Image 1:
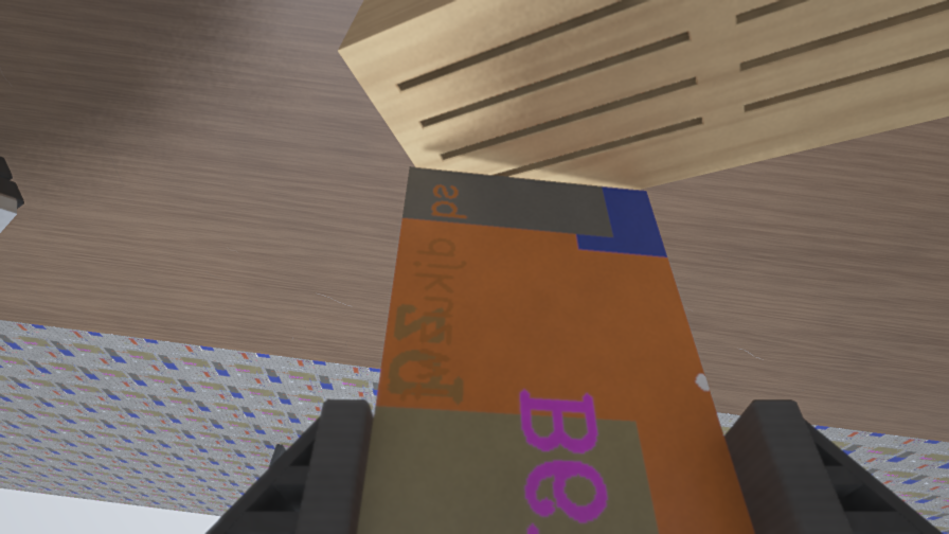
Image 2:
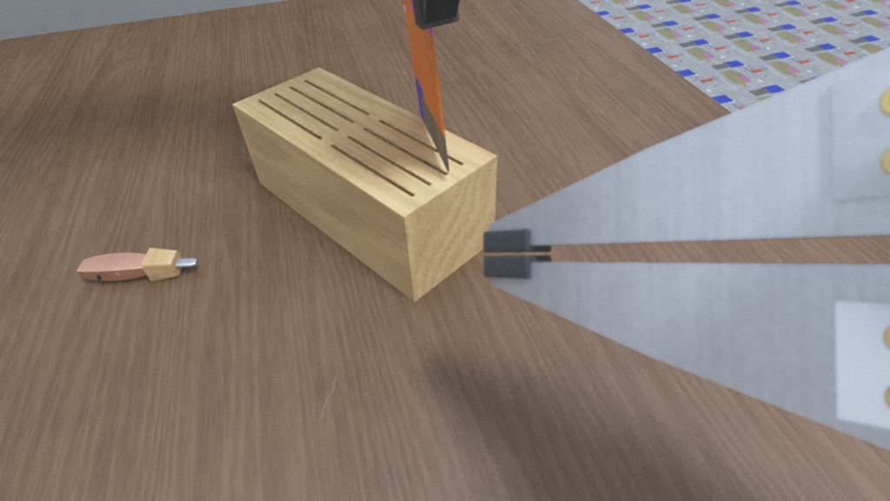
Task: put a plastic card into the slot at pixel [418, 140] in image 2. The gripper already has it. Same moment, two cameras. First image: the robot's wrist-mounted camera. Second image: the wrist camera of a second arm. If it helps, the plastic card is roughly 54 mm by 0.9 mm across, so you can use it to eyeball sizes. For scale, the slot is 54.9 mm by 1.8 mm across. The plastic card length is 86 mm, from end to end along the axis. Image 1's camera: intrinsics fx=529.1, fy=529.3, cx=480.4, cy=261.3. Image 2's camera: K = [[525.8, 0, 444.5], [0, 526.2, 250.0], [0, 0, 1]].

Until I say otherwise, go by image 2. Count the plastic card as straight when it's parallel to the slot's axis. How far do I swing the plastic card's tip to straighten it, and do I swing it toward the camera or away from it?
5°, away from the camera
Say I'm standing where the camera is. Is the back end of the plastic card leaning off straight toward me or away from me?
Away
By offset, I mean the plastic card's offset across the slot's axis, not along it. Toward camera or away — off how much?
6.7 mm toward the camera.
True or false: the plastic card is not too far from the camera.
True
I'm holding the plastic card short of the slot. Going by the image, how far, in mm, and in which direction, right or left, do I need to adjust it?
6.8 mm, left
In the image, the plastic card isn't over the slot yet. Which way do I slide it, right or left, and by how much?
Left, 6.8 mm
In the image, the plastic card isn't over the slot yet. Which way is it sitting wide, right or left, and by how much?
Right, 6.8 mm
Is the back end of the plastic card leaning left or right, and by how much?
Left, 4°
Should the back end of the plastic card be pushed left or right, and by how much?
Right, 4°
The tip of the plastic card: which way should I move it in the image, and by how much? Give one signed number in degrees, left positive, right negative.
4°
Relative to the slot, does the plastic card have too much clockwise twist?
Yes.
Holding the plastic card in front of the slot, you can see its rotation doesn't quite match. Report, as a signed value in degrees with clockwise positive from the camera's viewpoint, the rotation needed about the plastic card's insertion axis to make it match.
-31 degrees
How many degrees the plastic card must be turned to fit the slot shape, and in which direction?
31° counterclockwise
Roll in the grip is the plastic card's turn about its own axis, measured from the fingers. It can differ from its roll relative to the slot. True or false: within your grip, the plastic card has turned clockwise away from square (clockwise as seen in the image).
True
